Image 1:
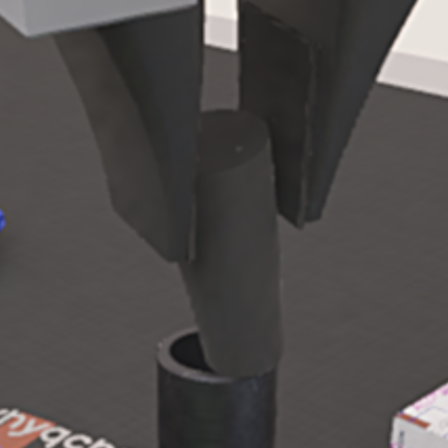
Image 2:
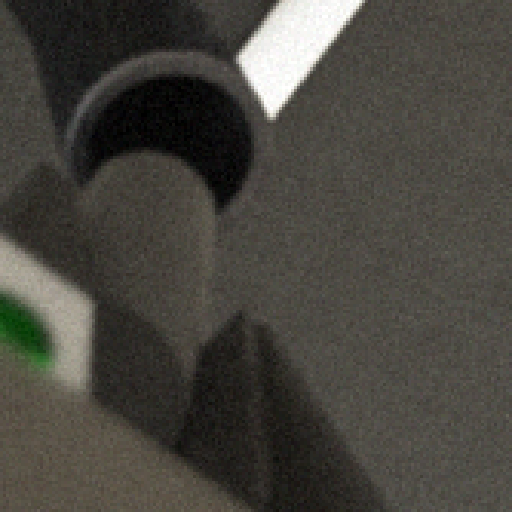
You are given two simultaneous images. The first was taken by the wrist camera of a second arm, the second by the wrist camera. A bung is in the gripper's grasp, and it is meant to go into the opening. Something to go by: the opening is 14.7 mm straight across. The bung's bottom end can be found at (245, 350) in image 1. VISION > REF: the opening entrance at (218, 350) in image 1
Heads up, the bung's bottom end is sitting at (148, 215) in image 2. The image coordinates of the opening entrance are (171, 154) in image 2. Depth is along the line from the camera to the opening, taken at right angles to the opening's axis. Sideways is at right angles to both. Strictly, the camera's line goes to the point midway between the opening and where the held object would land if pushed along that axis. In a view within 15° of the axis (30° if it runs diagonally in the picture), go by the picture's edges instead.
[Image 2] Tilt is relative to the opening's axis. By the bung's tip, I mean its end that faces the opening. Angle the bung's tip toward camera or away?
toward
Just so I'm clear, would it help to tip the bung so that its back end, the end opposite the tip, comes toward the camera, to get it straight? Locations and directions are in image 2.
No
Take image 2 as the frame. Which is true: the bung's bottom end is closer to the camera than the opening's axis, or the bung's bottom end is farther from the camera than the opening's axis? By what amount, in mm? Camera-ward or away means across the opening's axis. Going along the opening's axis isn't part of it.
3.7 mm farther
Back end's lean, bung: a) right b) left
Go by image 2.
b
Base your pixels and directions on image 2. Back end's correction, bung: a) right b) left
a
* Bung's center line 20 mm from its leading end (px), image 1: (225, 234)
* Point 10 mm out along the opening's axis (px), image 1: (219, 286)
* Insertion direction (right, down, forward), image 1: [-0.02, 0.84, 0.55]
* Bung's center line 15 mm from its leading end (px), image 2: (121, 283)
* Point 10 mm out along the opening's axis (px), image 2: (191, 202)
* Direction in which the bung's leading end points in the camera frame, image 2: [0.14, -0.39, 0.91]
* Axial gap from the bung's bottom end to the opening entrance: 1.8 mm
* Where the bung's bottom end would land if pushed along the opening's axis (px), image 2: (145, 206)
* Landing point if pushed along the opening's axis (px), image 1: (244, 362)
